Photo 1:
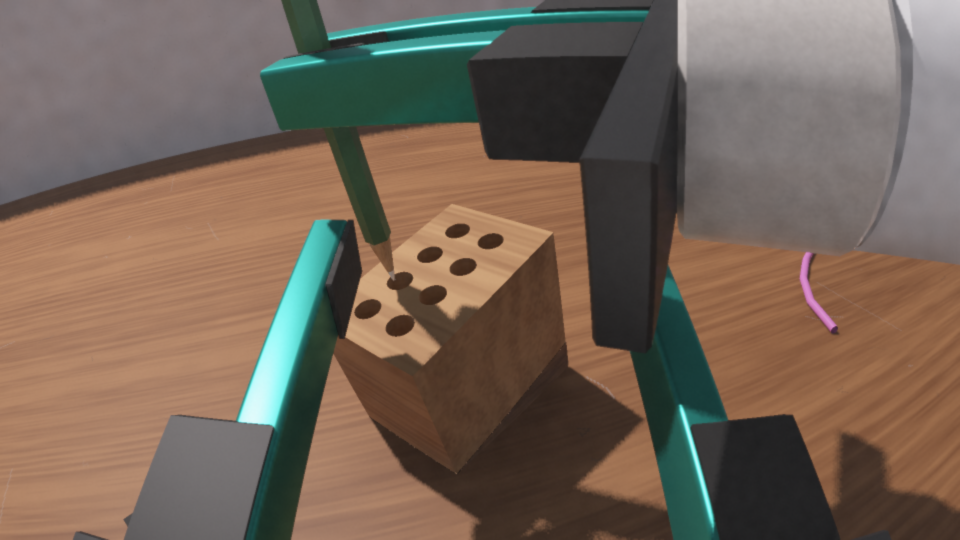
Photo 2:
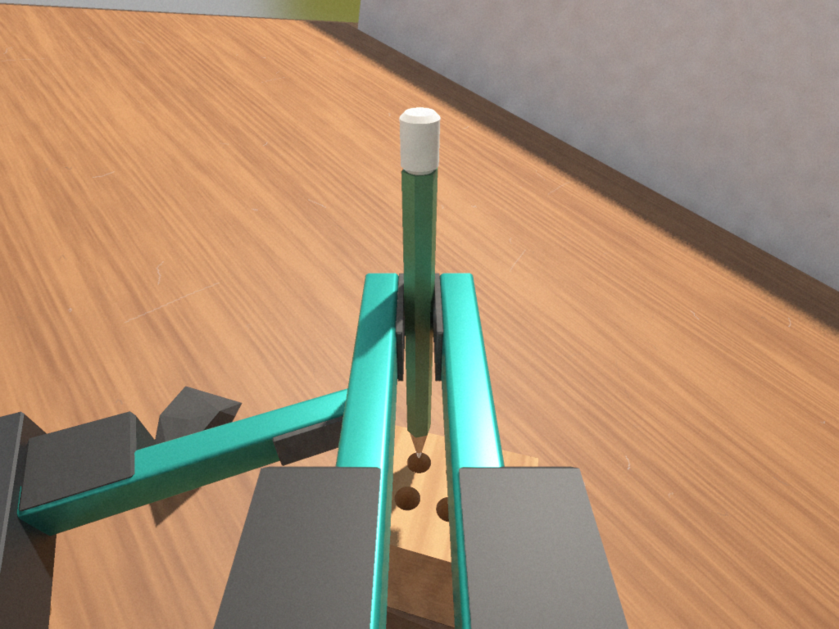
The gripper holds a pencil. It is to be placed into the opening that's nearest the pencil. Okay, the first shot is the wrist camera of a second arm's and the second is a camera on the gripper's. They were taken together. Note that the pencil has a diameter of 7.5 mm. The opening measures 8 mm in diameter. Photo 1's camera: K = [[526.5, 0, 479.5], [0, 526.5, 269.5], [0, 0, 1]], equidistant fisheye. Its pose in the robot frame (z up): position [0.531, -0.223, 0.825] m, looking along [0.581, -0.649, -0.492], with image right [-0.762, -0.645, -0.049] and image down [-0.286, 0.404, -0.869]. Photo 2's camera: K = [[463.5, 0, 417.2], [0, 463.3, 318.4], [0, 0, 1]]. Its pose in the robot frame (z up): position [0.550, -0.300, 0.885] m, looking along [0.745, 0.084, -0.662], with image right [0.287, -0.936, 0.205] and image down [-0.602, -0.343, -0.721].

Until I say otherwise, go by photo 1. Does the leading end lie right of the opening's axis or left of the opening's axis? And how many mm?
Left, 1.5 mm
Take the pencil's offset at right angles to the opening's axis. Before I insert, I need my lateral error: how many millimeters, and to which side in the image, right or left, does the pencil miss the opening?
1.5 mm, left
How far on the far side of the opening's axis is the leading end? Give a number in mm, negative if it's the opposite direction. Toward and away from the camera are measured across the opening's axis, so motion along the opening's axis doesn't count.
1.3
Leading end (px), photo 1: [394, 279]
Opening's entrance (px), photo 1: [399, 280]
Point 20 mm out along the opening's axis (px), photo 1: [379, 223]
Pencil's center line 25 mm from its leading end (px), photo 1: [367, 207]
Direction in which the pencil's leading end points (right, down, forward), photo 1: [0.18, 0.76, 0.62]
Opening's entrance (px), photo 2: [419, 462]
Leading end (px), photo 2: [418, 457]
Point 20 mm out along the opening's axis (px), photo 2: [419, 424]
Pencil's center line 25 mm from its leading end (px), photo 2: [419, 407]
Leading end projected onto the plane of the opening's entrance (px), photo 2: [418, 457]
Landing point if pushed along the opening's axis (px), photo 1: [394, 280]
